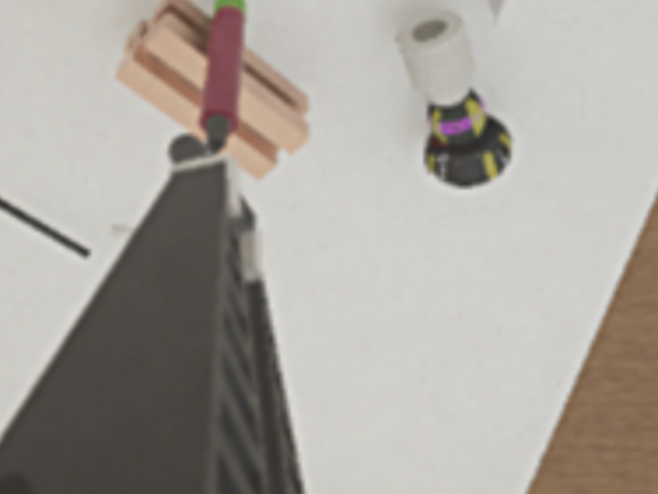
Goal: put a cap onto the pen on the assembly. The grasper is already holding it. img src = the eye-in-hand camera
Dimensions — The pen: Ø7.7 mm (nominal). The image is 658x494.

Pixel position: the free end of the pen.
(214, 156)

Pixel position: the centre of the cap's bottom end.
(185, 150)

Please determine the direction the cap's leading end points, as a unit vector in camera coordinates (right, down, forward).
[-0.24, -0.28, 0.93]

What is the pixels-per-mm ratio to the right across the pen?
3.4

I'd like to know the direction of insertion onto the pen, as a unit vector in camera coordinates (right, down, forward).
[0.02, -0.62, 0.78]

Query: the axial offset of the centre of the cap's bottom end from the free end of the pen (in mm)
11 mm

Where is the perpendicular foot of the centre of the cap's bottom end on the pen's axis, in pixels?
(212, 180)

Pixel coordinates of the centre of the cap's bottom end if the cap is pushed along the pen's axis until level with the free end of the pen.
(189, 127)

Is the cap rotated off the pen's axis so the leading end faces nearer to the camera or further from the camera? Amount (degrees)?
Hard to tell from this view: somewhere between 7 degrees nearer and 28 degrees further. I'd look again from closer, or from another side.

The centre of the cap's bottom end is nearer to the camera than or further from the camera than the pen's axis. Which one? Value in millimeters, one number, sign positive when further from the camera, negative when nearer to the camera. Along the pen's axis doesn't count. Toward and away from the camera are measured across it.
-9

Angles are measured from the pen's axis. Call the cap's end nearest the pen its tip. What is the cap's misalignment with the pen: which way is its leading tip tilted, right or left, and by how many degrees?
Left, 12 degrees

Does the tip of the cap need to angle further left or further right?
Further right
